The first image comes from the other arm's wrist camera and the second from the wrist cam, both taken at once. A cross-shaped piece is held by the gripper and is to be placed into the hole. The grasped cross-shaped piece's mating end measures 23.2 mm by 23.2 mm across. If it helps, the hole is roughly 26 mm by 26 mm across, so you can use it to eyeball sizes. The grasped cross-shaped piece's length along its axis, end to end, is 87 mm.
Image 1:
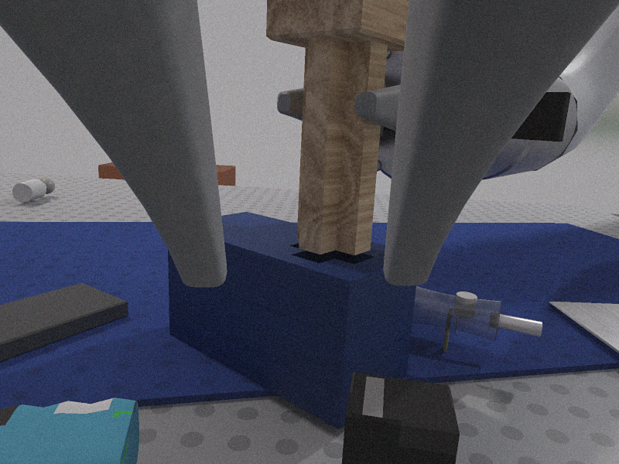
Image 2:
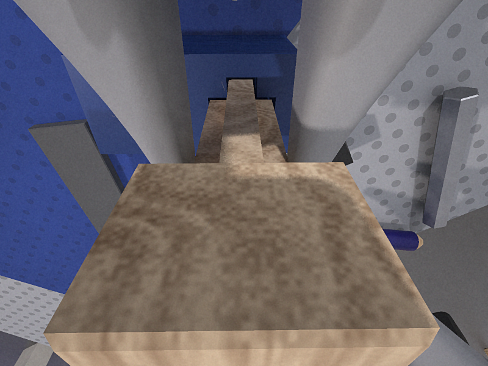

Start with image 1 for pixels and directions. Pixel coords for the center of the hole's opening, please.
[331, 251]
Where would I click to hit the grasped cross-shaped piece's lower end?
[332, 244]
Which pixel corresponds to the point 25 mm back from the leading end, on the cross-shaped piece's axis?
[337, 167]
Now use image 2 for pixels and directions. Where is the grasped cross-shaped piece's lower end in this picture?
[240, 110]
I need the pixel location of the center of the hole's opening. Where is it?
[241, 111]
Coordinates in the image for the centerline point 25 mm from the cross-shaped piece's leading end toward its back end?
[241, 142]
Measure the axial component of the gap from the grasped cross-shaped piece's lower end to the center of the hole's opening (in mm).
1.8
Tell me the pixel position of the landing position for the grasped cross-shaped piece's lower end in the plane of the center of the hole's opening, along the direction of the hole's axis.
[240, 109]
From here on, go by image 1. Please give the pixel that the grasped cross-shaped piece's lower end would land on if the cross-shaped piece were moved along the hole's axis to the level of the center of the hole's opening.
[332, 250]
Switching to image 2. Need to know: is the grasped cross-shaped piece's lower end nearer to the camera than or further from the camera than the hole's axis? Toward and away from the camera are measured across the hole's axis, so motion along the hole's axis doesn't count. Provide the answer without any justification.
nearer
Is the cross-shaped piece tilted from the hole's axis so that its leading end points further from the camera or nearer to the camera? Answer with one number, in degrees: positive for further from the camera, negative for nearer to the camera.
-0.1
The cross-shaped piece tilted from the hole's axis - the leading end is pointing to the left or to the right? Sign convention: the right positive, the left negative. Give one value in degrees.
0.0
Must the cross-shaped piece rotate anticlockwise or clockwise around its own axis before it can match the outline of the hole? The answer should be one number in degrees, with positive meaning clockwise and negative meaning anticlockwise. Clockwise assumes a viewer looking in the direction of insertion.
0.0
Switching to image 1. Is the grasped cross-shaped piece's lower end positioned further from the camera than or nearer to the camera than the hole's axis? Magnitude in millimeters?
1.2 mm further
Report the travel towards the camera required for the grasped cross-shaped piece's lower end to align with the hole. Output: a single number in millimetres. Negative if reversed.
1.2
